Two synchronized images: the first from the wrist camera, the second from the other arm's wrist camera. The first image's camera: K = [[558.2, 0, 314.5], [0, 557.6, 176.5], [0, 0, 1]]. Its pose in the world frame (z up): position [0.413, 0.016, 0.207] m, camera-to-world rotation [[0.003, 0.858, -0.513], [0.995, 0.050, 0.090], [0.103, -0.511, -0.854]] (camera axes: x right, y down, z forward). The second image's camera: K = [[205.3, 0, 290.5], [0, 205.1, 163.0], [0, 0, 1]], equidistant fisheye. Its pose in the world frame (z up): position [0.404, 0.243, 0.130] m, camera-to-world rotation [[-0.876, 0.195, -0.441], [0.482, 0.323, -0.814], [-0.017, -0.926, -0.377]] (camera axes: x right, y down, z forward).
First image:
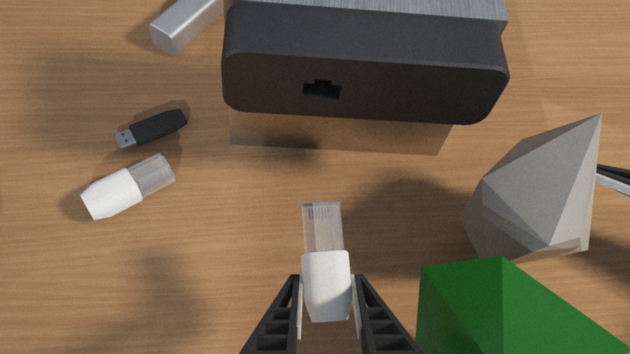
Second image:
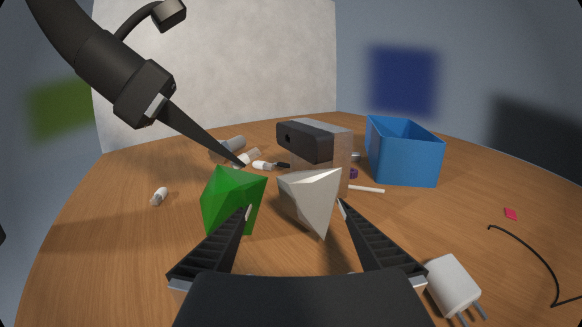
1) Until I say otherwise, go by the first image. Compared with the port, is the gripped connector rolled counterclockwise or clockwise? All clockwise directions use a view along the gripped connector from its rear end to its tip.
Counterclockwise
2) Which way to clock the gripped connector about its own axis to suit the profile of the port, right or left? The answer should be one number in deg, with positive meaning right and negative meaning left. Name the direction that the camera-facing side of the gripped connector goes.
6
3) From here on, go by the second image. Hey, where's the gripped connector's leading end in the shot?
(258, 151)
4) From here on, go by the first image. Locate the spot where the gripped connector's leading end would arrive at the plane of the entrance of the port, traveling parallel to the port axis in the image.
(319, 107)
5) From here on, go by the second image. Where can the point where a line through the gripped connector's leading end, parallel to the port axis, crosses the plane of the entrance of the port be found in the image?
(287, 145)
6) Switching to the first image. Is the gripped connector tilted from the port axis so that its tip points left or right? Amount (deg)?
Left, 4°
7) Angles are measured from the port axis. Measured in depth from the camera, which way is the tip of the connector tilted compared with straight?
Toward the camera
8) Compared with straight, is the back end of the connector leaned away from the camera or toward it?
Away from the camera
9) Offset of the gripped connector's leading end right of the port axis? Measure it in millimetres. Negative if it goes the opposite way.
-0.8
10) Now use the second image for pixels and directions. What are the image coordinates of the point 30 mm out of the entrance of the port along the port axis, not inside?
(263, 142)
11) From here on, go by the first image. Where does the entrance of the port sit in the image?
(321, 91)
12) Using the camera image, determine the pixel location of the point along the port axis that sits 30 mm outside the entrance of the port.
(322, 169)
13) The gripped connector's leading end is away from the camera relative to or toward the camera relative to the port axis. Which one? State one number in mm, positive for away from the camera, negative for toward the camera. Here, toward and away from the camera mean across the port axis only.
8.5
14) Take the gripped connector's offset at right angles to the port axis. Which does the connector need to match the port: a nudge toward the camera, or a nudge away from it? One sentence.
It needs a nudge toward the camera.
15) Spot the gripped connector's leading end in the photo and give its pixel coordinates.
(320, 204)
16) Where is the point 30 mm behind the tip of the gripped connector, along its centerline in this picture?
(328, 303)
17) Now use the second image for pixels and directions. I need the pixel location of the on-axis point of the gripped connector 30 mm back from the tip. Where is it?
(236, 164)
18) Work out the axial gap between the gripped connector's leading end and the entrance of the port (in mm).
37.3 mm
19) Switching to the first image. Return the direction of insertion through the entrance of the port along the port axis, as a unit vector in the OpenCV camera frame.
[0.00, -0.86, 0.51]
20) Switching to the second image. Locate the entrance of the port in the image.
(287, 139)
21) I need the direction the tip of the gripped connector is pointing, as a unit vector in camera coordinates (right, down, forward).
[0.77, -0.50, 0.39]
